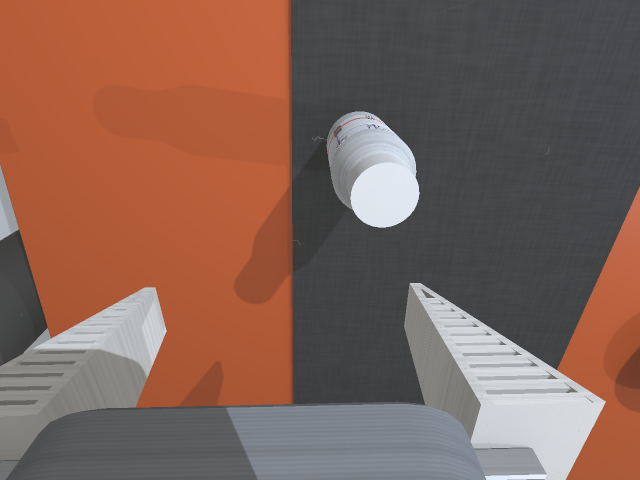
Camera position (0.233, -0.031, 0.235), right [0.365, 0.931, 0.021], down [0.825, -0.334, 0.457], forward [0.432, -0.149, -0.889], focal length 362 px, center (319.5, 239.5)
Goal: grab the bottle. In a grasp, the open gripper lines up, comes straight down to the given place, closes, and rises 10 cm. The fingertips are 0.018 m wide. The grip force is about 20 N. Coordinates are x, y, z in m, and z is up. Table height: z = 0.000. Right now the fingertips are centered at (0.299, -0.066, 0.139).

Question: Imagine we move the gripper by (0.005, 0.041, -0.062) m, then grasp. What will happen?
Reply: It's held firmly, and lifts cleanly.

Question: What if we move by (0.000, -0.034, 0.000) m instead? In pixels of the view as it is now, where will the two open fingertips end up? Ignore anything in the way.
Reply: (75, 340) and (311, 335)

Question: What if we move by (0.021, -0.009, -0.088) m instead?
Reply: (225, 245) and (365, 243)

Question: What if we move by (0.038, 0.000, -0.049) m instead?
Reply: (242, 304) and (404, 301)

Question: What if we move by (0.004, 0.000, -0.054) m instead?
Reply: (209, 243) and (382, 240)
